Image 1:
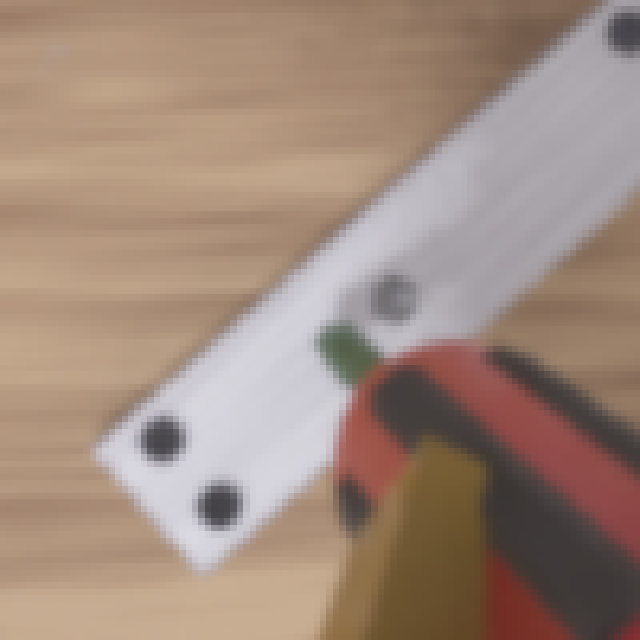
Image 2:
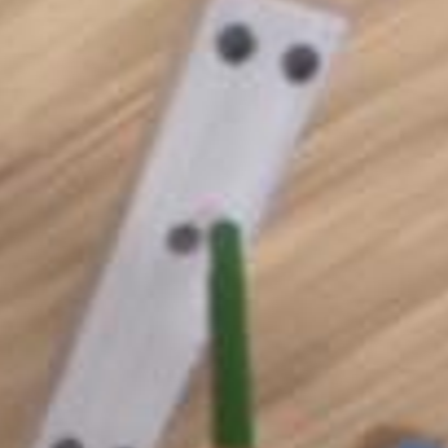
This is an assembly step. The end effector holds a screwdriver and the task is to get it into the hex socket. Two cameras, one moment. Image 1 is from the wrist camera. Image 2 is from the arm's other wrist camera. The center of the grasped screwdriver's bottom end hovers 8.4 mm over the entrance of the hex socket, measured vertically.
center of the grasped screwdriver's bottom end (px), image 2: (224, 233)
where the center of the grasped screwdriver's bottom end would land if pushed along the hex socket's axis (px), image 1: (335, 346)
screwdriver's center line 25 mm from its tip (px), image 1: (381, 388)
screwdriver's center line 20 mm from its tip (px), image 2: (228, 328)
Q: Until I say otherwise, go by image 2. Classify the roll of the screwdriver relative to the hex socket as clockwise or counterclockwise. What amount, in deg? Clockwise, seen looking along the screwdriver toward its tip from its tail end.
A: Hard to tell from this view: somewhere between 4 degrees counterclockwise and 36 degrees counterclockwise. I'd look again from closer, or from another side.
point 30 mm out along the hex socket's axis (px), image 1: (408, 278)
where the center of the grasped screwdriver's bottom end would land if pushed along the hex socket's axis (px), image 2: (208, 190)
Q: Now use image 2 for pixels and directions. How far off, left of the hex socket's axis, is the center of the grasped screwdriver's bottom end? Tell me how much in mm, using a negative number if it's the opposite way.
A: -4.7
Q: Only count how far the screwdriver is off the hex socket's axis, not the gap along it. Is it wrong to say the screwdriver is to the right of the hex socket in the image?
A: No
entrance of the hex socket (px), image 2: (184, 240)
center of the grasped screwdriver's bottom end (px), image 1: (337, 342)
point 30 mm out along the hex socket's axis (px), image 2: (239, 403)
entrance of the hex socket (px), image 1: (394, 299)
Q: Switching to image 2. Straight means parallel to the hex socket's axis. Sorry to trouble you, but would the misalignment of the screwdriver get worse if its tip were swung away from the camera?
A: Yes
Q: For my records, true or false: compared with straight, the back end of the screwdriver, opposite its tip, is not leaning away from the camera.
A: True
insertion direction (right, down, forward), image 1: [-0.11, 0.12, 0.99]
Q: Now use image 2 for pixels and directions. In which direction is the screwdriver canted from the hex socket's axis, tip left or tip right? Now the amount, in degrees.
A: 9 degrees right
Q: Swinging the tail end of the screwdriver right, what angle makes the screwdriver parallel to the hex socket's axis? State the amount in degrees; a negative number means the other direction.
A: 9
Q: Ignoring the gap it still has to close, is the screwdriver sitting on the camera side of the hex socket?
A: Yes
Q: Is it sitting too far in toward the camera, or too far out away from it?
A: Too far in toward the camera
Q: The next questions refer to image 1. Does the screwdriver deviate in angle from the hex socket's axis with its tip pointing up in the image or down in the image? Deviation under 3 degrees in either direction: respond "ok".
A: up
